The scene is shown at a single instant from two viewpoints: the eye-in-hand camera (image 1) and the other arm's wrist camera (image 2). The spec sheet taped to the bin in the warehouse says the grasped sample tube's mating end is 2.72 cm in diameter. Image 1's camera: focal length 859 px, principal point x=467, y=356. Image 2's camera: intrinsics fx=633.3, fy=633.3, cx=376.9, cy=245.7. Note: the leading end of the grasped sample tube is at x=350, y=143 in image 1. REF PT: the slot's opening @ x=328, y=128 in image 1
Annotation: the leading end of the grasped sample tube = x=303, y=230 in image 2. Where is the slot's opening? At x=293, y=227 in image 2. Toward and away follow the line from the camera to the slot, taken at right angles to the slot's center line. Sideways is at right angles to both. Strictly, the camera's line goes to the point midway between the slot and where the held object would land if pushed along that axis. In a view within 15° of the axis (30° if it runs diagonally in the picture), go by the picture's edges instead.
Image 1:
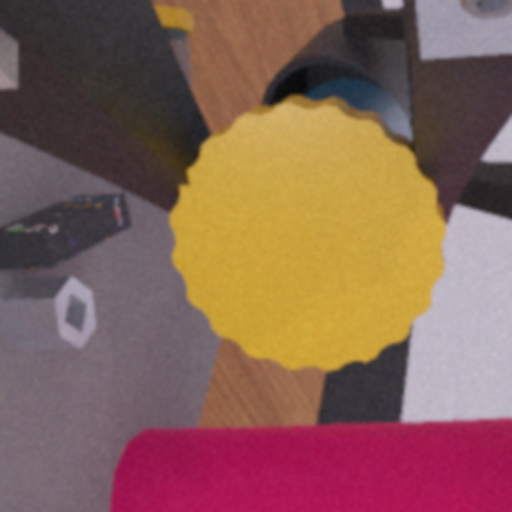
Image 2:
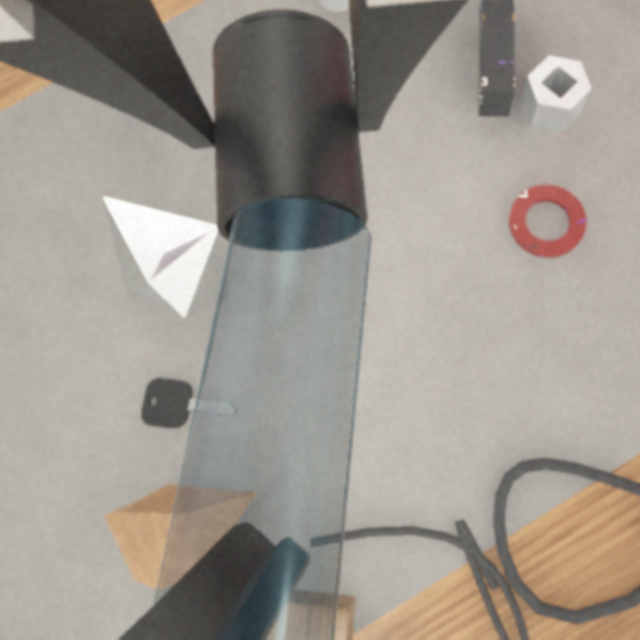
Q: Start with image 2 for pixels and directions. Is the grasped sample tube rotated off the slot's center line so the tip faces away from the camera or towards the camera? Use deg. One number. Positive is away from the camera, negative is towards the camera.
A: 7
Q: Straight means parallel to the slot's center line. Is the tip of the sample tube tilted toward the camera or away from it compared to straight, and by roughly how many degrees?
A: Away from the camera, 7°
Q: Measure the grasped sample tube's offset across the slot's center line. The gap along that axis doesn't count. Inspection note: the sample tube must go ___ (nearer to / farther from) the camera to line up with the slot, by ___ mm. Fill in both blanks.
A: Farther from, 5 mm
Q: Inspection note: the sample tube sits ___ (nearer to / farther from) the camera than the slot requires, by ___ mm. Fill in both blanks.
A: Nearer to, 5 mm
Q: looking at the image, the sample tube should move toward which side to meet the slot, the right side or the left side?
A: the left side
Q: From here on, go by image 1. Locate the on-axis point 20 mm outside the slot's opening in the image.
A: x=308, y=159
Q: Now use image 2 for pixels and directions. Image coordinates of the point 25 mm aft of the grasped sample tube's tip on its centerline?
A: x=285, y=352
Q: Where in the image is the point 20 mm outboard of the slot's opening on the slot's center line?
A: x=300, y=321
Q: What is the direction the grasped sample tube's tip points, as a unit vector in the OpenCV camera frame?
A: [0.08, -0.89, 0.45]
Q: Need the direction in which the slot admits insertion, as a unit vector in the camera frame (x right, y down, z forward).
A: [-0.11, -0.94, 0.33]
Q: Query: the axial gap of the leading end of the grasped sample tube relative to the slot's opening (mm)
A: 3
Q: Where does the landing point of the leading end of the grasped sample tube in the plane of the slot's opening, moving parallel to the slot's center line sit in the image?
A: x=302, y=216
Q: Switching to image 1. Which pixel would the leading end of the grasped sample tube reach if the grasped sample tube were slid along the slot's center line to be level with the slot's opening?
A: x=353, y=139
